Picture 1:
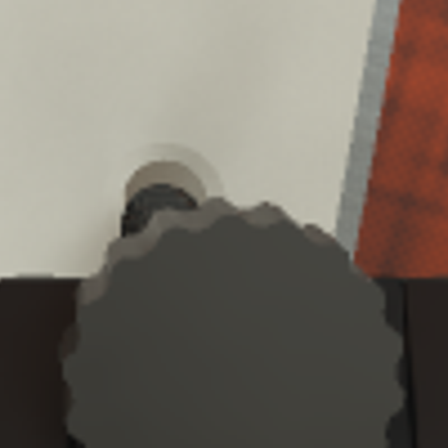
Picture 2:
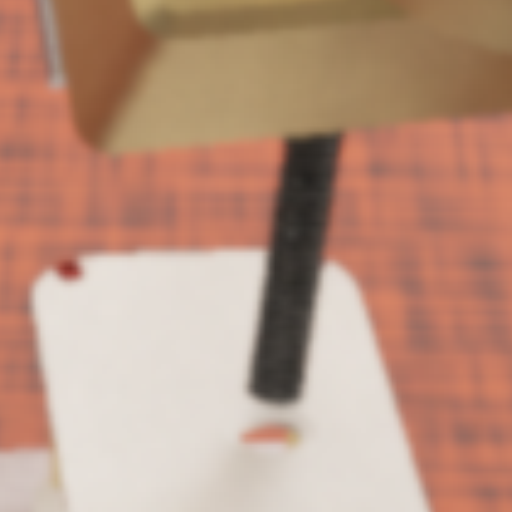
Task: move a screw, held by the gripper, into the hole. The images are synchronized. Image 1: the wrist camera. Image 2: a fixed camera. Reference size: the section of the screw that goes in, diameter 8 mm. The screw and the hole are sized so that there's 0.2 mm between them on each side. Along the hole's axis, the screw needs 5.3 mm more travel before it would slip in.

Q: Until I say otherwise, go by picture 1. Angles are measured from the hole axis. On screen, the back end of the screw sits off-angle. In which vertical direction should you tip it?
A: Down

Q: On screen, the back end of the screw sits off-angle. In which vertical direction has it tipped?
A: Up

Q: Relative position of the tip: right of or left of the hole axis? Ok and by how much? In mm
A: 0.0 mm

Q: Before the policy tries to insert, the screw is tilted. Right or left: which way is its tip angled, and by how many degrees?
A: Left, 8 degrees

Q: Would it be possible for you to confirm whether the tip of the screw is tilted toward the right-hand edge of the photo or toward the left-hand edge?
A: It is tilted toward the left-hand edge.
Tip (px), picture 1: (161, 223)
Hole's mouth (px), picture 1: (164, 203)
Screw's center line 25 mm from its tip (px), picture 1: (187, 280)
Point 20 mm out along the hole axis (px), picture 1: (150, 257)
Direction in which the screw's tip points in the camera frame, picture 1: [-0.14, -0.12, 0.98]
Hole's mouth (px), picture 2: (270, 429)
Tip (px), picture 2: (273, 395)
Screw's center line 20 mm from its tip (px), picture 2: (296, 250)
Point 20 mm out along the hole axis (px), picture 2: (275, 290)
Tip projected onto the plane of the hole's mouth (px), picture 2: (272, 431)
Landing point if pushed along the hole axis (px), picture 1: (164, 211)
